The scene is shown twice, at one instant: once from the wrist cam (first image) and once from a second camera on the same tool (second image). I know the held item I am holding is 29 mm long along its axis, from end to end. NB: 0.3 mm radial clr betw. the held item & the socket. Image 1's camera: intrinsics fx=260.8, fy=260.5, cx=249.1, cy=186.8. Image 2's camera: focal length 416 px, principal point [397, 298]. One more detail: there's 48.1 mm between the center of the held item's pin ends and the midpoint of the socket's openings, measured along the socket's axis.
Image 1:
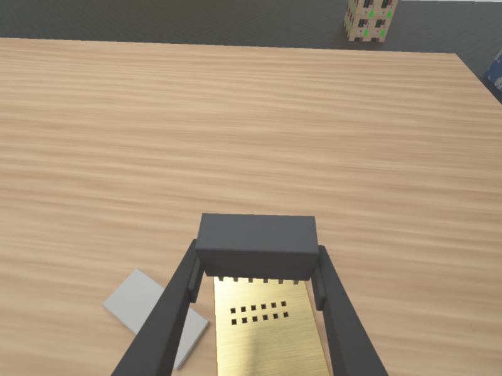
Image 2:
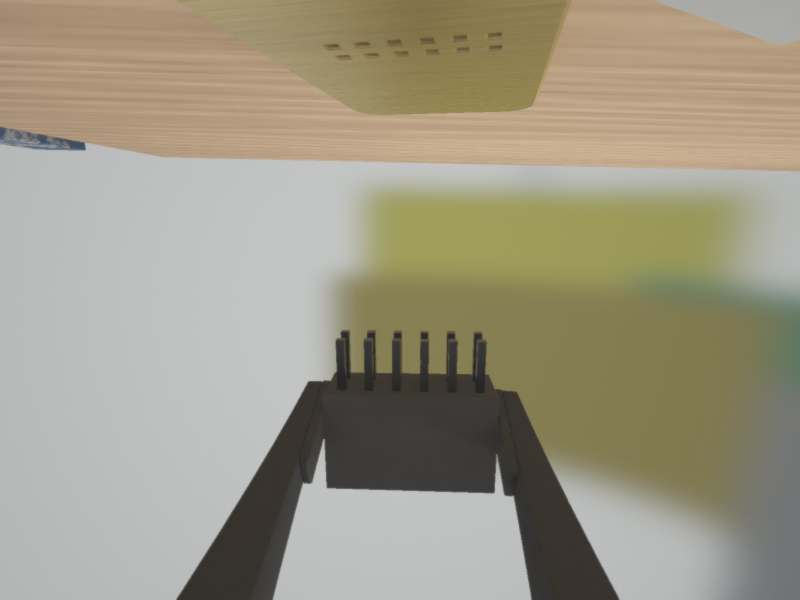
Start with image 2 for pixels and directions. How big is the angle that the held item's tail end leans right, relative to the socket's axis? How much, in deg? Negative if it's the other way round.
1
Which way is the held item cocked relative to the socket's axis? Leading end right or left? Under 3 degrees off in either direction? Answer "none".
none
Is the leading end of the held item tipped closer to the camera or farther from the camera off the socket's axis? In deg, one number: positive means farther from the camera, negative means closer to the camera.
1
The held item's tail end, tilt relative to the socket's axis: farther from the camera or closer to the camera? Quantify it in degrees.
1 degree closer
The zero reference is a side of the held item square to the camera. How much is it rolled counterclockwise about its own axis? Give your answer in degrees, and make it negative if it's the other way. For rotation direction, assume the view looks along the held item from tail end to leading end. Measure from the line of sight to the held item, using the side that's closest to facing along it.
1
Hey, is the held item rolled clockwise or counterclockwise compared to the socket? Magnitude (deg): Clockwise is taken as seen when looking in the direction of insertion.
11 degrees clockwise
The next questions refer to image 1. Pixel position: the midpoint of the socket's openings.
[259, 312]
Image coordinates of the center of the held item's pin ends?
[258, 273]
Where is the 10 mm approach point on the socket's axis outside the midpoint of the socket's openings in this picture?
[259, 306]
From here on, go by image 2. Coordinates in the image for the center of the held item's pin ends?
[410, 335]
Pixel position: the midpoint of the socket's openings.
[413, 47]
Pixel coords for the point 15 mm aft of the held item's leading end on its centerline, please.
[410, 410]
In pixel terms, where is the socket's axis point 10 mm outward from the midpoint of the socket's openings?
[411, 115]
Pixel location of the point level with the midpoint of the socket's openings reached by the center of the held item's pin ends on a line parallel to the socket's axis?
[418, 47]
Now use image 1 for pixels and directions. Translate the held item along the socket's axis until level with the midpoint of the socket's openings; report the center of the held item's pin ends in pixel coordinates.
[257, 312]
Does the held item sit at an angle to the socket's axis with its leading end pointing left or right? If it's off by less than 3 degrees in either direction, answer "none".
none
